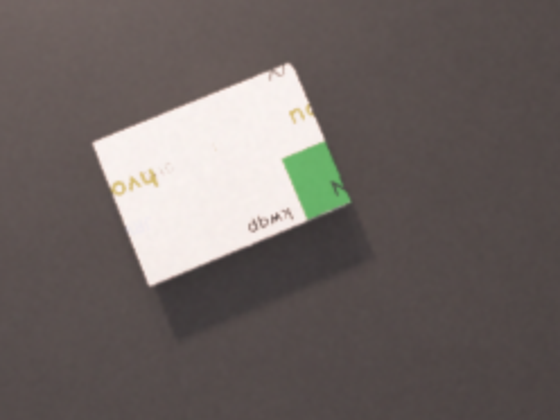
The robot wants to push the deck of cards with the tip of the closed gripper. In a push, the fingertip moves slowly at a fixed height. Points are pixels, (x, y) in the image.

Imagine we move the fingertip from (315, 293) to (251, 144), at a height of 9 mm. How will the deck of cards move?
It slides, and turns counterclockwise by about 35° (seen from above).
